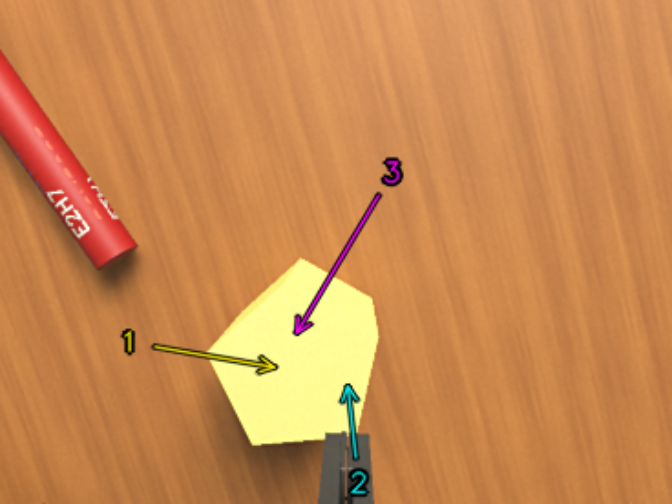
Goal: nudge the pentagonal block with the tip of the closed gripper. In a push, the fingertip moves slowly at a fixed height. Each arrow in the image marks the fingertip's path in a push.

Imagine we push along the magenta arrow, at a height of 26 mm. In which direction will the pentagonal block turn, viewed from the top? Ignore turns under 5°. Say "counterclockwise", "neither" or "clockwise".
counterclockwise
